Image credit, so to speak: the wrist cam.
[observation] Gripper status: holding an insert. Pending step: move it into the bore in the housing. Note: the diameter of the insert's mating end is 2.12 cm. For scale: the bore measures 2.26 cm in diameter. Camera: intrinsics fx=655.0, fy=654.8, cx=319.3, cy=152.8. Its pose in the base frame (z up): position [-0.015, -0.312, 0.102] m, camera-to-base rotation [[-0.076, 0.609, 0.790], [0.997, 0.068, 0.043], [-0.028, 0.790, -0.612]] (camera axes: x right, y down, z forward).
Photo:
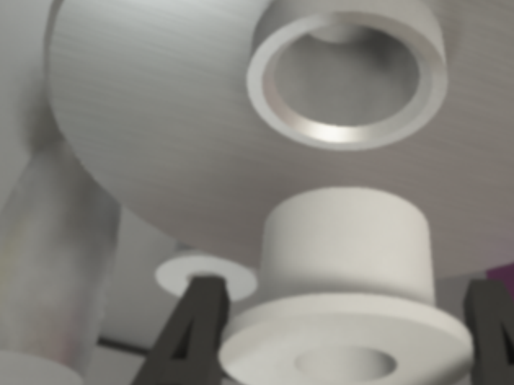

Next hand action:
It's lined up and straight, so push it straight in.
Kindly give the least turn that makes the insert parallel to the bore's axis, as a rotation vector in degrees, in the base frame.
[0, 0, 0]
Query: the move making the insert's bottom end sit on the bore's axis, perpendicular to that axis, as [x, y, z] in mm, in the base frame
[0.0, 0.0, 0.0]
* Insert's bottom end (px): (346,233)
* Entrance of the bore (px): (346,88)
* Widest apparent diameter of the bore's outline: 147 px
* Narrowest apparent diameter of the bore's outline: 102 px
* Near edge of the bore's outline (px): (346,33)
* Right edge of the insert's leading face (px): (428,234)
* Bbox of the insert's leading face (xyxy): [264, 187, 427, 271]
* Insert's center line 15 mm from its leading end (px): (345,346)
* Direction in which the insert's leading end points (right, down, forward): [0.03, -0.79, 0.61]
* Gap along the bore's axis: 26 mm
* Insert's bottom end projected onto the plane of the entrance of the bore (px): (346,88)
